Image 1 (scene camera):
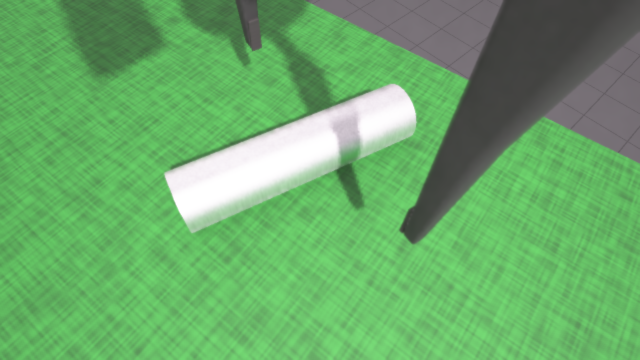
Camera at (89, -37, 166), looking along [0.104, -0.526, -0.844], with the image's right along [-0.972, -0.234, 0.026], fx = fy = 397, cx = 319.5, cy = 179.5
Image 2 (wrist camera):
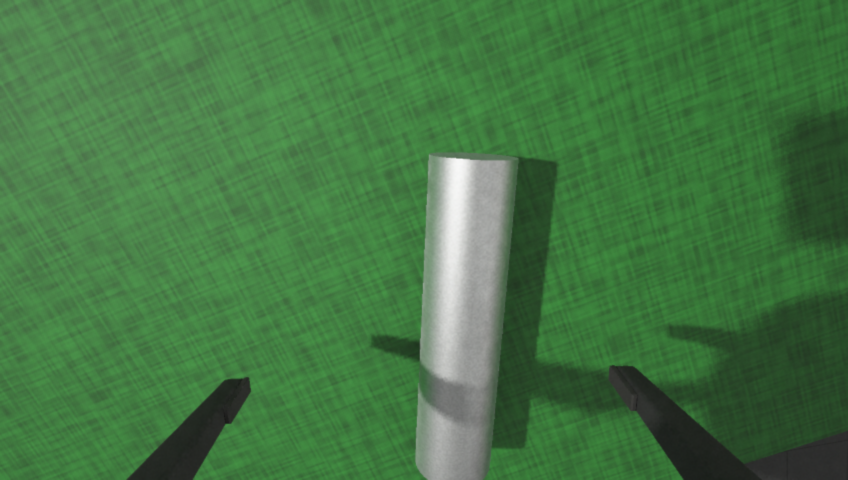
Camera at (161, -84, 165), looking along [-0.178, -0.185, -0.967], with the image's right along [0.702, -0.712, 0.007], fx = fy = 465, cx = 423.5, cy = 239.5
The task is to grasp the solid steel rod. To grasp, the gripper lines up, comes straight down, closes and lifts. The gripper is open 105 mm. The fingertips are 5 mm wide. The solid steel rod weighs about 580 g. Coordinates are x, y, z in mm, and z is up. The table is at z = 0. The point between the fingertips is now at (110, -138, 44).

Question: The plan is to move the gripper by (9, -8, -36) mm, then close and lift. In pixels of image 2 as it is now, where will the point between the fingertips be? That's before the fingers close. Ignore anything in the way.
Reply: (459, 322)

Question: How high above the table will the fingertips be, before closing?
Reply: 8 mm

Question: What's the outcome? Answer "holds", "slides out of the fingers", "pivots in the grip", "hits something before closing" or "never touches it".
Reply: holds
